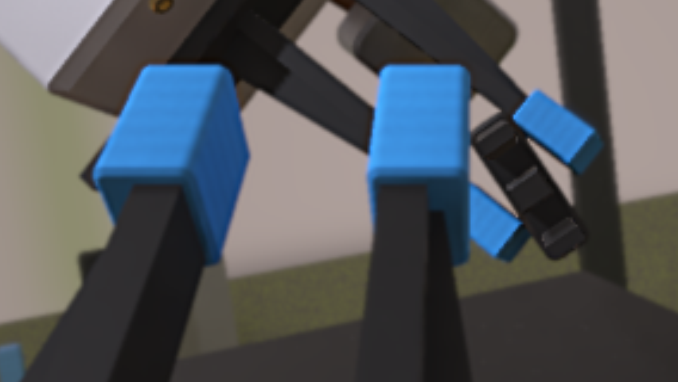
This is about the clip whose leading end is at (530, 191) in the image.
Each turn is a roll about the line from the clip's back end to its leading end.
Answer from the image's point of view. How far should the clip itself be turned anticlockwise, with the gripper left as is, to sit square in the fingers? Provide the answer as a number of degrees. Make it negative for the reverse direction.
18

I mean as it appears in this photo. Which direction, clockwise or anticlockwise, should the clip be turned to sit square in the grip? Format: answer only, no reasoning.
Anticlockwise
